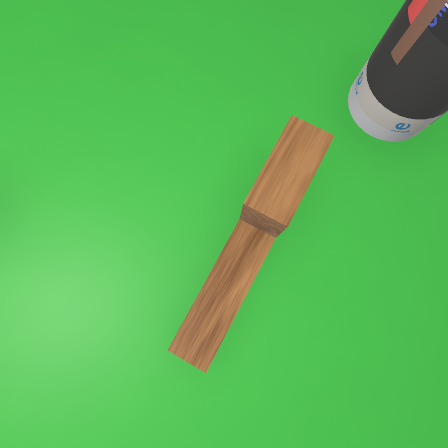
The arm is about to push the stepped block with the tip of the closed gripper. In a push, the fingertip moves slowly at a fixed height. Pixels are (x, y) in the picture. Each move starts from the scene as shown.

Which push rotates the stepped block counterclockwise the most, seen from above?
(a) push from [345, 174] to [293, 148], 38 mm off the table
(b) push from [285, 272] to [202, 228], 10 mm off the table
(a)

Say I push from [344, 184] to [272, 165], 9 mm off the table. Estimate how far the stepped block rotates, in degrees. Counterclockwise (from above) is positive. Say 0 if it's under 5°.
17

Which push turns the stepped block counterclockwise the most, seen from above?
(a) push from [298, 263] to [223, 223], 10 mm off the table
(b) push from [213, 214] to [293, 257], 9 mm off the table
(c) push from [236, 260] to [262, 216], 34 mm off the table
(b)

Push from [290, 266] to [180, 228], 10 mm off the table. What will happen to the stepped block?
It slides, and turns clockwise by about 45° (seen from above).
